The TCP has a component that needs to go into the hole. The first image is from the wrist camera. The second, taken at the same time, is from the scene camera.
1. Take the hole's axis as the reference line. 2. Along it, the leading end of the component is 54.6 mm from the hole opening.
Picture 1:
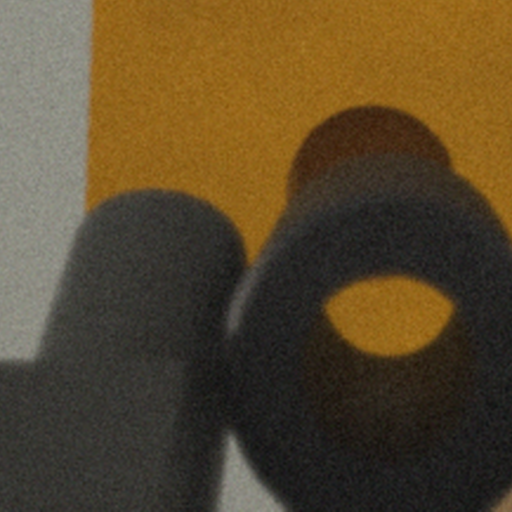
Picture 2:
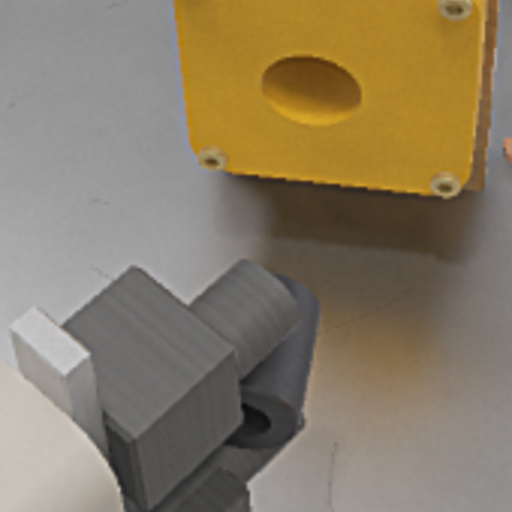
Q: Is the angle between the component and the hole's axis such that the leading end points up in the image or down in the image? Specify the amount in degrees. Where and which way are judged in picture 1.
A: 0°
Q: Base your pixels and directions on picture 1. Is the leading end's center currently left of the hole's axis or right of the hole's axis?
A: right
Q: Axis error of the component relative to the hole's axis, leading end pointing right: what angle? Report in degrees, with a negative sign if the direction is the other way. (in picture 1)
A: 0
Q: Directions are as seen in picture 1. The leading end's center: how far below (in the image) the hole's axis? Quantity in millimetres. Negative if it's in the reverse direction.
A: 0.2
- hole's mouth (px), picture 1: (371, 193)
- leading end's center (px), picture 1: (389, 284)
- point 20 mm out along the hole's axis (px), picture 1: (369, 218)
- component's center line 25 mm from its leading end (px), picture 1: (389, 366)
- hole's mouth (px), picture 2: (311, 91)
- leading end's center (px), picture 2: (265, 304)
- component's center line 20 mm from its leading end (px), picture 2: (246, 392)
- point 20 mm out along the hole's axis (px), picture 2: (295, 161)
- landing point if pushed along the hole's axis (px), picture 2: (310, 97)
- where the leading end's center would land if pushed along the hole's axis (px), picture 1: (389, 194)
